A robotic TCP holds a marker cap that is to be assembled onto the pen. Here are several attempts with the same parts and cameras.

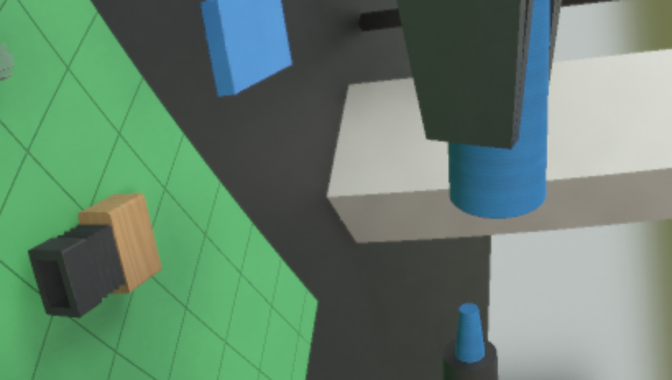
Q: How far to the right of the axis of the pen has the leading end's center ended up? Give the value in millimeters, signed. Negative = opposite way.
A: +4.9

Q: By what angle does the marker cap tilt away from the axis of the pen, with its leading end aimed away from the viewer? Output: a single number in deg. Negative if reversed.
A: 0

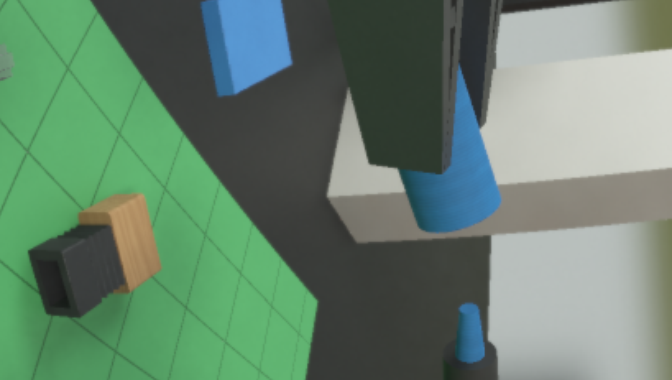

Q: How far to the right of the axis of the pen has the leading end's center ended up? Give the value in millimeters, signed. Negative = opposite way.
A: -1.2

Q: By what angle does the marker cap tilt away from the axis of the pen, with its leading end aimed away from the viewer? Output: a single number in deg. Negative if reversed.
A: -6

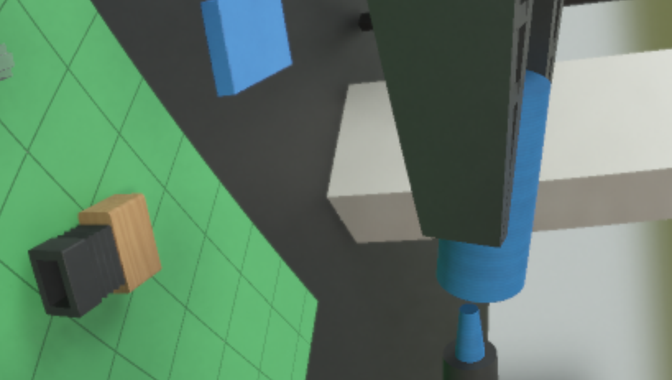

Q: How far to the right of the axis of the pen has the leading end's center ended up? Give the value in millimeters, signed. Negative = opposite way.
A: +2.1

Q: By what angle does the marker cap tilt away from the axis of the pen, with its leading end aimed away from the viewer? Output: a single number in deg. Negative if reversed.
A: 0

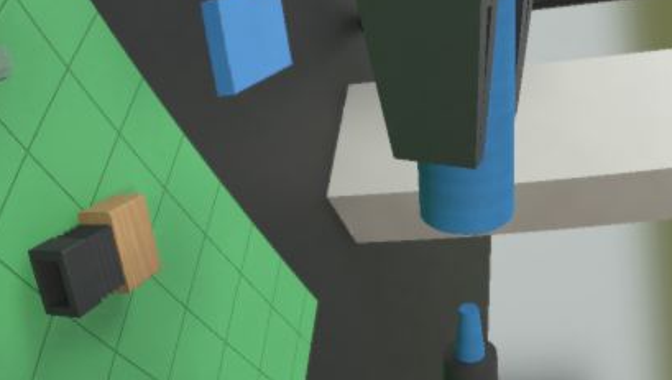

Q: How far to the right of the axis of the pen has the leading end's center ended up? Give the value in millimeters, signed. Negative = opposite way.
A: 0.0

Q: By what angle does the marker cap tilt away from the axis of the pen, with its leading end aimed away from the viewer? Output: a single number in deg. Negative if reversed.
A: 0

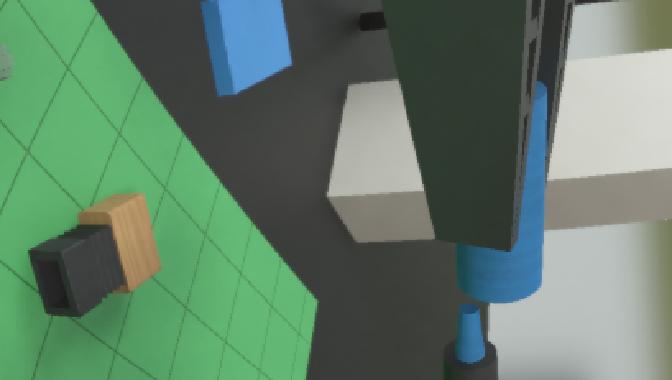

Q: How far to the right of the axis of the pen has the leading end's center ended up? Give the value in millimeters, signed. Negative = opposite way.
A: +5.4

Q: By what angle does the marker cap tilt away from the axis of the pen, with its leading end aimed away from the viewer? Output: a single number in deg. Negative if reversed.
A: 0

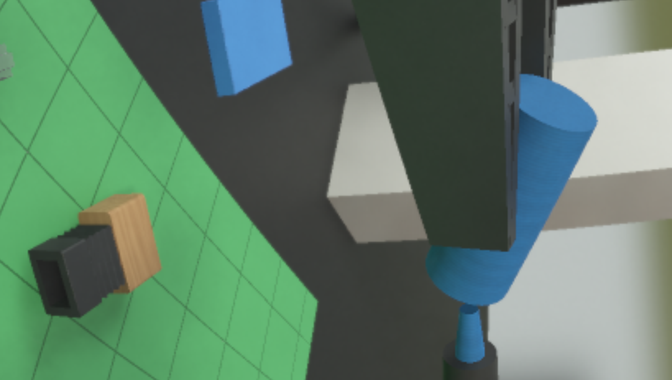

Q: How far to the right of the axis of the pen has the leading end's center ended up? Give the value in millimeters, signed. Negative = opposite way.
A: -0.2

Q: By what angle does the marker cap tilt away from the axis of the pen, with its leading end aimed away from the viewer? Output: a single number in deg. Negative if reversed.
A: +9

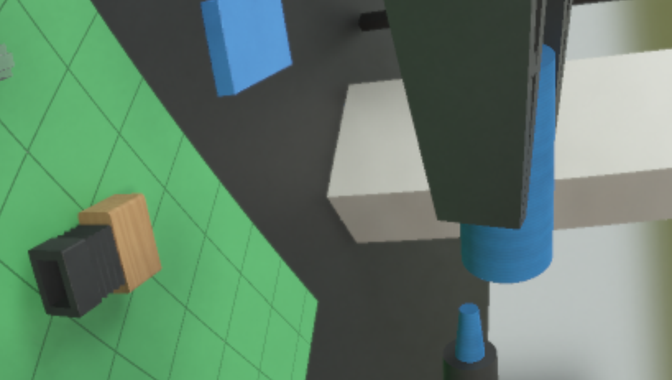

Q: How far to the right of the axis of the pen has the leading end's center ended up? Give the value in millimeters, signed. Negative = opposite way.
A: +6.5

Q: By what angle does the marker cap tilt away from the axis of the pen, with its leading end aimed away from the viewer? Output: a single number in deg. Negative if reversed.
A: +4

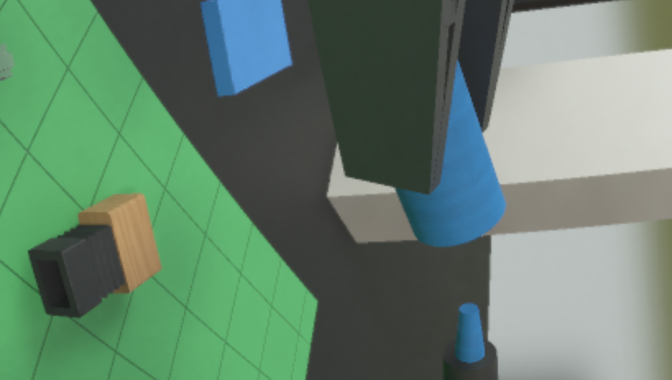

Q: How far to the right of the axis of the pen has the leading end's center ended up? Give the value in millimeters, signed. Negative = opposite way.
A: -1.2

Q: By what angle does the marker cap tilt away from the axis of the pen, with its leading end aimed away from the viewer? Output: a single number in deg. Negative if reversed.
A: +5
